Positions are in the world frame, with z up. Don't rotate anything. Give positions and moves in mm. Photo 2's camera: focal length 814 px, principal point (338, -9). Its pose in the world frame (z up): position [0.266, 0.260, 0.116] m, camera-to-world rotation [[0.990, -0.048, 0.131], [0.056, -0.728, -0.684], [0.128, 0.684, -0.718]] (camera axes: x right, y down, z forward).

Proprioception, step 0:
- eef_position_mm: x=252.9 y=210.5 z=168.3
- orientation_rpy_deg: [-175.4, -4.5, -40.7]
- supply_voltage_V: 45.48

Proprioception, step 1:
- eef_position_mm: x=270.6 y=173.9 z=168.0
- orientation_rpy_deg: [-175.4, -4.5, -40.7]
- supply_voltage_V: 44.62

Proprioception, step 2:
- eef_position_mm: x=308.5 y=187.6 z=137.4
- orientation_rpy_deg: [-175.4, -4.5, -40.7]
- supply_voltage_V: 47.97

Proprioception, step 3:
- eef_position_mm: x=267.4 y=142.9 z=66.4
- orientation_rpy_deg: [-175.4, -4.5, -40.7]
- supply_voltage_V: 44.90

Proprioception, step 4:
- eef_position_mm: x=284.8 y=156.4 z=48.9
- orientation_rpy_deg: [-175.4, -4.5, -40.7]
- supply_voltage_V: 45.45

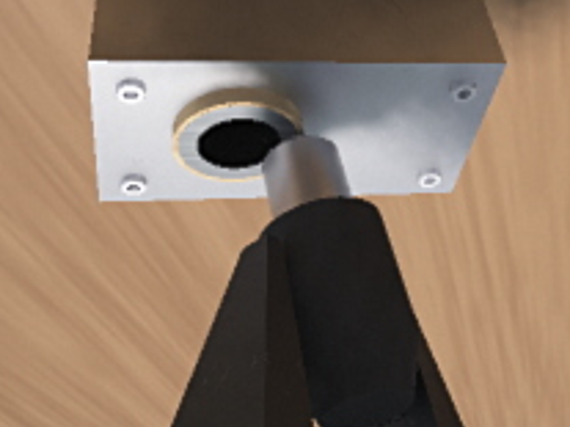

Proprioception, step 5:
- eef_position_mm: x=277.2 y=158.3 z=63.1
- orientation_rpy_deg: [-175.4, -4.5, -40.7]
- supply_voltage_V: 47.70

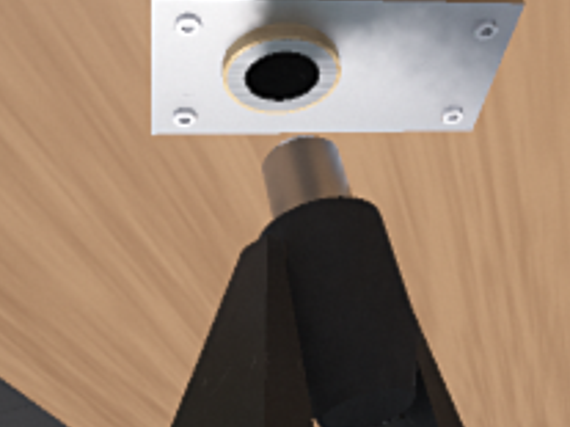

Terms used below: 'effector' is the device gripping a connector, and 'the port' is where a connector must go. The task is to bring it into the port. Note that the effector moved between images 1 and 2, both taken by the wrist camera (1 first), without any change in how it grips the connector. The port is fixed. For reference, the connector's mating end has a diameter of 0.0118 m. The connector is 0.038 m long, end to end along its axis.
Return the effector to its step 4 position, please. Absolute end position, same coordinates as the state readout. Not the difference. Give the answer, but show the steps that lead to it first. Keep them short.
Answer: Now at x=277.2 y=158.3 z=63.1
Move by x=7.6 y=-1.9 z=-14.2
x: 277.2 + 7.6 = 284.8
y: 158.3 - 1.9 = 156.4
z: 63.1 - 14.2 = 48.9
So: x=284.8 y=156.4 z=48.9
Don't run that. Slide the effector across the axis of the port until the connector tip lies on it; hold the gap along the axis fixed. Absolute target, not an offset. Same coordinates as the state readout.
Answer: x=276.1 y=157.2 z=63.1
